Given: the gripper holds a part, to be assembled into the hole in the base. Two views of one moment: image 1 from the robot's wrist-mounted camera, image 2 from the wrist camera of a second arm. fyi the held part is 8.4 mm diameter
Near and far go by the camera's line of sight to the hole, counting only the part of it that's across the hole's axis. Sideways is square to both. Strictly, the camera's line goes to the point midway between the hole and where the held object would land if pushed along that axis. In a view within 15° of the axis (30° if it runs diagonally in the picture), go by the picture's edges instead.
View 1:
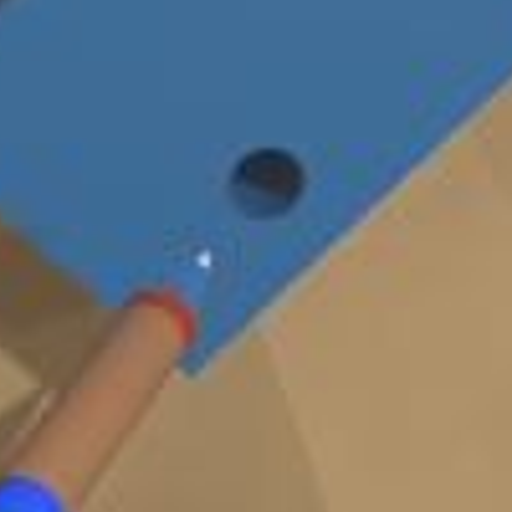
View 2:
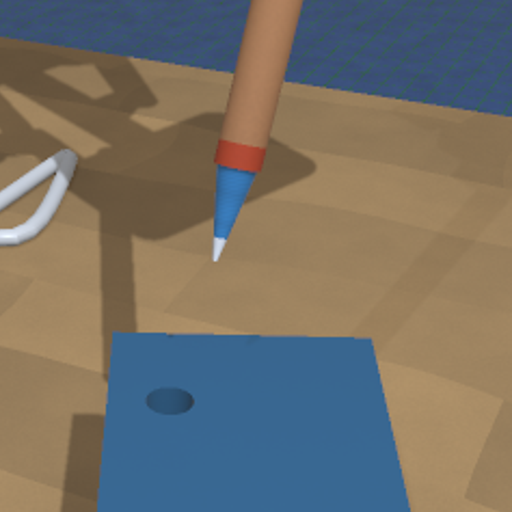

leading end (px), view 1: [207, 255]
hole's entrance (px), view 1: [266, 184]
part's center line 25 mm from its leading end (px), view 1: [134, 358]
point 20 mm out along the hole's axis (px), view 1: [280, 239]
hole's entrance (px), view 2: [169, 400]
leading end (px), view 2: [214, 260]
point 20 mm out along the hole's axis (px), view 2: [173, 309]
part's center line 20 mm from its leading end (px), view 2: [241, 148]
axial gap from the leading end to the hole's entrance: 27.2 mm
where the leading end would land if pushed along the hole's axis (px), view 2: [207, 386]
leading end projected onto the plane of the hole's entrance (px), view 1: [193, 179]
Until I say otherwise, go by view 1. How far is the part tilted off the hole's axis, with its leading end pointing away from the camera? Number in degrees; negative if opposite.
-0.6
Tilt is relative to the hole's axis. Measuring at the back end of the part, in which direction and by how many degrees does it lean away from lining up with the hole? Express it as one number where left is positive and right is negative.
+21.5°
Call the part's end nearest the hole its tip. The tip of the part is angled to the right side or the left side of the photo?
It is angled to the right side.
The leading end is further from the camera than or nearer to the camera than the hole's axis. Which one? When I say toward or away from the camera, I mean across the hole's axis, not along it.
nearer
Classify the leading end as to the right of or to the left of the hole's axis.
left
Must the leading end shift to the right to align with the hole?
yes
